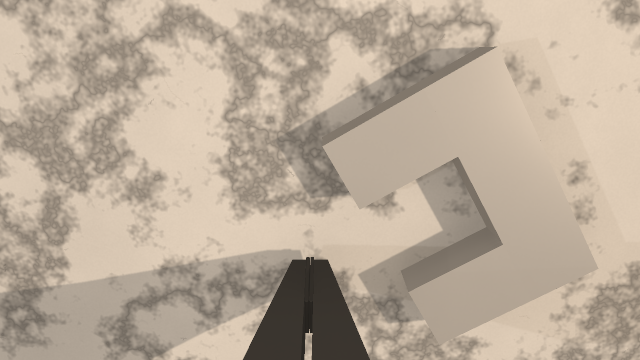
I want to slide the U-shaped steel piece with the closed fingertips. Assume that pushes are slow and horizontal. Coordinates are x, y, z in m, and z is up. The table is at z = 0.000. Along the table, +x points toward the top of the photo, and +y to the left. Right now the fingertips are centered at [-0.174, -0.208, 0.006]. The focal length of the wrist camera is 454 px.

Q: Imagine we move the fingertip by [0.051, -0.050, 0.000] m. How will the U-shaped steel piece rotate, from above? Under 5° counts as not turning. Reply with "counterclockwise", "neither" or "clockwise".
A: clockwise
